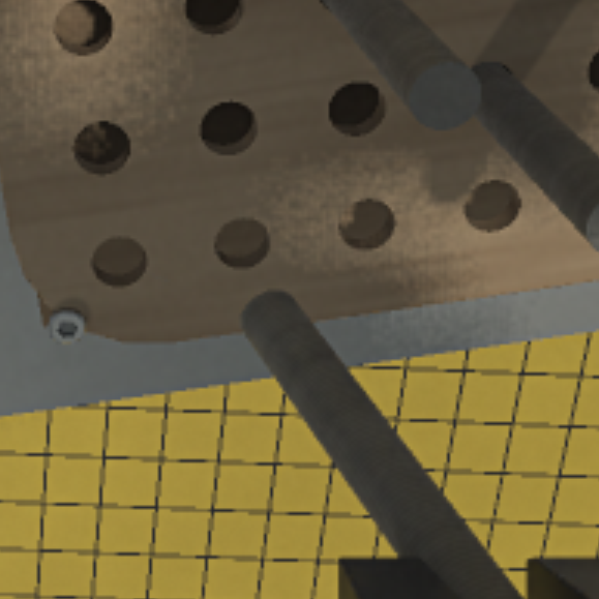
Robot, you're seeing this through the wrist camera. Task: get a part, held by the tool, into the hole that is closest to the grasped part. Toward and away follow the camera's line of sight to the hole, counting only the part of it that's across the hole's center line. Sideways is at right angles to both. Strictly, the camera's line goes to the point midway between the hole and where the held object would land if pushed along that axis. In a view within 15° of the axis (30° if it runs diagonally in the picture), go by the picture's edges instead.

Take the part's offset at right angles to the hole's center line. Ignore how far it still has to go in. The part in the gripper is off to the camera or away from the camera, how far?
To the camera, 4.8 mm.
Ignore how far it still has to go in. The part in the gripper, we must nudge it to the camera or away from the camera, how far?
Away from the camera, 4.8 mm.
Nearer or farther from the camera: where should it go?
farther
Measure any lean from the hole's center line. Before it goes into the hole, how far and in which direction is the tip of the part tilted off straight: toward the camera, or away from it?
14.7° toward the camera
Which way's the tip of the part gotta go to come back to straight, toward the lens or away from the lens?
Away
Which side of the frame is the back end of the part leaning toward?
Right
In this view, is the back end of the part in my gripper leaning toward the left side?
No
